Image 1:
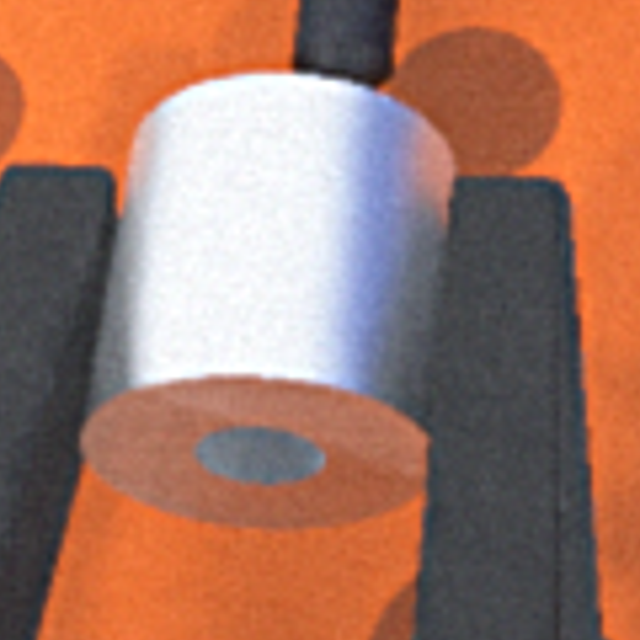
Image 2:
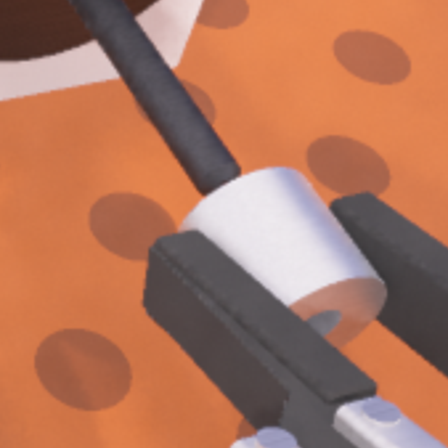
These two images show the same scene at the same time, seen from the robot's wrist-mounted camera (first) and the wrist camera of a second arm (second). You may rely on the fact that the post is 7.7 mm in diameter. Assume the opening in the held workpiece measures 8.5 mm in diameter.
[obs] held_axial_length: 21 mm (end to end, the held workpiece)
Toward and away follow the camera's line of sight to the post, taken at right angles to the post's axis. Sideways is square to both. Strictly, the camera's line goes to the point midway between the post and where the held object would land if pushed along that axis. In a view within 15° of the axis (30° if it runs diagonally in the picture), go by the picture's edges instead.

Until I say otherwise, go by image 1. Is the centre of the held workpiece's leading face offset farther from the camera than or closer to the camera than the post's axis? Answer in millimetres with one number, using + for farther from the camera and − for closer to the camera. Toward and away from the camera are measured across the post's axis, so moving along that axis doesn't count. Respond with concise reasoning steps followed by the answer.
Image 1: leading end at (294, 161), post at (340, 87)
Image 2: leading end at (239, 217), post at (225, 187)
Let g be the gap along the axis, d the offset away from image 1's camera, and s the offset to the right in image 1
s ≈ -2.7 mm
In image 1 it looks 5.4 mm out along the axis: 0.85 g + 0.53 d = 5.4
In image 2 it looks -0.8 mm across the axis (right is positive): -0.71 d + 0.7 s = -0.8
Solving: g = 7.3 mm, d = -1.5 mm
Answer: -1.5
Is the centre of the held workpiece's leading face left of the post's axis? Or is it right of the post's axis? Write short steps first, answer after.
Leading end at (294, 161), post at (340, 87)
Gap along the axis ≈ 7.3 mm
Pushed straight on, it lands at (305, 73)
Its miss has a component of 36.5 px left
Scale that way ≈ 13.53 px/mm
Offset = 36.5 / 13.53 = 2.7 mm
Answer: Left
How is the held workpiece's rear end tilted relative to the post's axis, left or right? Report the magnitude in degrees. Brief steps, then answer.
Leading end at (294, 161)
20 mm back along its center line: (262, 434)
If it were straight, that would be at (262, 434)
The difference has a component of 0.0 px left
At about 15.44 px/mm, that's 0.0 / 15.44 = 0.0 mm
Its rear end leans asin(0.0 / 20) = 0° that way
Answer: 0°
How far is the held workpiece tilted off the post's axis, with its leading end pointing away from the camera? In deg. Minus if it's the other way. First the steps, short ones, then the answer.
If it were straight, the held workpiece would be seen about 60° from end-on
It's seen about 60° from end-on
Its rear end leans 60 - 60 = 0°
Answer: 0
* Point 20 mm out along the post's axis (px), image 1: (313, 342)
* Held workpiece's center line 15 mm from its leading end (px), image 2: (291, 293)
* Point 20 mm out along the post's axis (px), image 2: (292, 285)
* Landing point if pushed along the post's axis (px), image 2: (215, 183)
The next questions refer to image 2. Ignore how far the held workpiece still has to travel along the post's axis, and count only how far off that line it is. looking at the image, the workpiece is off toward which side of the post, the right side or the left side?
the left side
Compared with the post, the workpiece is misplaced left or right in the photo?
Left
